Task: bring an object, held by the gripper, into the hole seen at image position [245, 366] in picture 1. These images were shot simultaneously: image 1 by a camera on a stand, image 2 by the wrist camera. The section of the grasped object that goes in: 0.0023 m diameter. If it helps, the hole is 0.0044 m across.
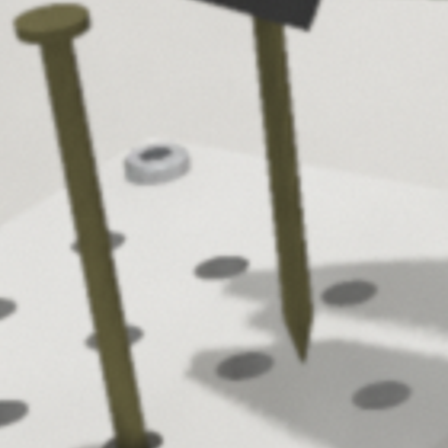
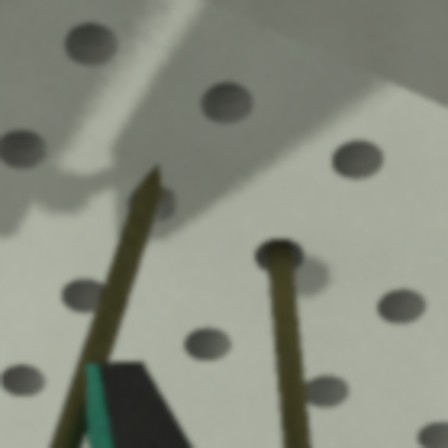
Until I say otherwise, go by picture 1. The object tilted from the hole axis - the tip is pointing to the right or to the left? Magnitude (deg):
Left, 3°
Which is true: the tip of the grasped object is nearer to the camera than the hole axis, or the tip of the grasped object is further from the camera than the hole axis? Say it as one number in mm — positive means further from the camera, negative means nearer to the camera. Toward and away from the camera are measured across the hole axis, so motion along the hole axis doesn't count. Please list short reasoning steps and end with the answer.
Picture 1: tip at (303, 362), hole at (245, 366)
Picture 2: tip at (157, 166), hole at (153, 203)
Let g be the gap along the axis, d the offset away from picture 1's camera, and s the offset to the right in picture 1
s ≈ 4.2 mm
In picture 1 it looks -0.5 mm out along the axis: 0.89 g + 0.45 d = -0.5
In picture 2 it looks 0.4 mm across the axis (right is positive): -0.97 d - 0.23 s = 0.4
Solving: g = 0.2 mm, d = -1.4 mm
So: -1.4
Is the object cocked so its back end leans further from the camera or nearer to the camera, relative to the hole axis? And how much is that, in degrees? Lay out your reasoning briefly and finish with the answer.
If it were straight, the object would be seen about 63° from end-on
It's seen about 75° from end-on
Its back end leans 75 - 63 = 12° further from the camera, so its tip points nearer to the camera
So: Further, 12°
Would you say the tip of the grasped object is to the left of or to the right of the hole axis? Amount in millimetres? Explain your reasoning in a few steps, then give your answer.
Tip at (303, 362), hole at (245, 366)
Gap along the axis ≈ 0.2 mm
Pushed straight in, it lands at (303, 364)
Its miss has a component of 57.9 px to the right
Scale that way ≈ 13.77 px/mm
Offset = 57.9 / 13.77 = 4.2 mm
So: Right, 4.2 mm
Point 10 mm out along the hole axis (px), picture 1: (224, 246)
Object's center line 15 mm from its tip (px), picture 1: (283, 166)
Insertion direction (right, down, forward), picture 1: [0.05, 0.91, 0.41]
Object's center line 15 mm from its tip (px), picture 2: (117, 288)
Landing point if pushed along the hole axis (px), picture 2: (157, 164)
